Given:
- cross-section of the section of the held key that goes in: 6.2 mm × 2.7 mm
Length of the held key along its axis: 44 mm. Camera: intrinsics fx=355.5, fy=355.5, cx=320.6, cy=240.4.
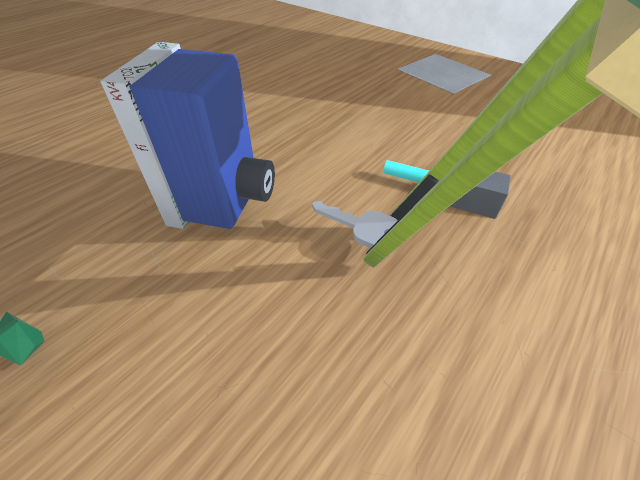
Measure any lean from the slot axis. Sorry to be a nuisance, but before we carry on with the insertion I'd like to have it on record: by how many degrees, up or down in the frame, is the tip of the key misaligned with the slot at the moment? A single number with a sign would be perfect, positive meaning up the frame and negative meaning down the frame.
+12°

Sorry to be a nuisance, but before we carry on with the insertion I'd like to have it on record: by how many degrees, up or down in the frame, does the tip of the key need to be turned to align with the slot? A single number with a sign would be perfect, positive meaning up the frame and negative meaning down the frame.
-12°

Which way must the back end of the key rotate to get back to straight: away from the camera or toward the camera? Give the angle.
Away from the camera, 12°

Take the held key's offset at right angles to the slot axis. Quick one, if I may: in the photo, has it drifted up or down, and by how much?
Down, 7.9 mm

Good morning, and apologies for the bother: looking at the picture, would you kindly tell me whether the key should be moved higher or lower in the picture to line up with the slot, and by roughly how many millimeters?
Higher, by 7.9 mm

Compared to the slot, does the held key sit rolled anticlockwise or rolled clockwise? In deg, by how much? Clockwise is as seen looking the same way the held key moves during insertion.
Hard to tell from this view: probably between 18 deg clockwise and 20 deg anticlockwise. I'd look again from closer, or from another side.
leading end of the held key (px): (313, 204)
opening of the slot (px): (268, 181)
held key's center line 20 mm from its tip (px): (349, 219)
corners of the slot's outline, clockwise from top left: (269, 174), (270, 179), (266, 188), (265, 182)
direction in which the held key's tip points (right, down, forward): [-0.87, -0.38, 0.32]
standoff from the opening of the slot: 24.9 mm
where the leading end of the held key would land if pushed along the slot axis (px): (265, 196)
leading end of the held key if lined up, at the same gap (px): (315, 188)
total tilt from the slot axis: 17 deg
